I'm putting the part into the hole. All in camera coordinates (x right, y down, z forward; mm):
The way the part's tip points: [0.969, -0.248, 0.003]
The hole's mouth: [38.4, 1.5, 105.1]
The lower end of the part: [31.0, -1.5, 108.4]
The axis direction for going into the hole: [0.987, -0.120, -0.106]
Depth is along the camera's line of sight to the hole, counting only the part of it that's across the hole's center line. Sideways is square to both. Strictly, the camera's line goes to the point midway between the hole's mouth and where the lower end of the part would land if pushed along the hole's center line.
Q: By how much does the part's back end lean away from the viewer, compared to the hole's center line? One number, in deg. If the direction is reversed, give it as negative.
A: -6.0
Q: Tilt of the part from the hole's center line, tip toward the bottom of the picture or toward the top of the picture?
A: Up
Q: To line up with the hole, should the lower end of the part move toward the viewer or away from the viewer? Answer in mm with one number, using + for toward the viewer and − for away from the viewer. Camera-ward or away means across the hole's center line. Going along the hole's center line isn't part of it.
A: 2.3
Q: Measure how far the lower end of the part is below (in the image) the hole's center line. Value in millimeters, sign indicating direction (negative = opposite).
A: -4.0
